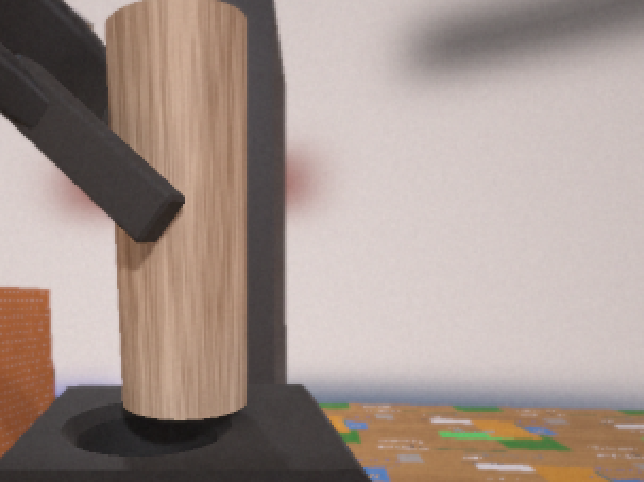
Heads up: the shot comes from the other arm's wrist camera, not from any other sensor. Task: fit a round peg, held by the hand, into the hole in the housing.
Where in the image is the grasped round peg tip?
[184, 400]
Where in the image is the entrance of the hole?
[146, 424]
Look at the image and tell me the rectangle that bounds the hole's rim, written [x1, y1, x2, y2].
[75, 404, 217, 450]
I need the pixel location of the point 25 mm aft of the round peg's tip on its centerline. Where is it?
[181, 235]
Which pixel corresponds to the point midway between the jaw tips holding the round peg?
[199, 223]
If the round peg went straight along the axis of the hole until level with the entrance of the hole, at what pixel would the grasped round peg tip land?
[185, 412]
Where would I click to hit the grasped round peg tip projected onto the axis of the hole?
[146, 411]
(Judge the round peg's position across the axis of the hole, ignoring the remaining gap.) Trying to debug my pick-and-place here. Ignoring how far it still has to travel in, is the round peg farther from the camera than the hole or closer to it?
Farther
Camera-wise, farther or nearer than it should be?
Farther
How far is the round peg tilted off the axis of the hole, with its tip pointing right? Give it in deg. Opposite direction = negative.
0
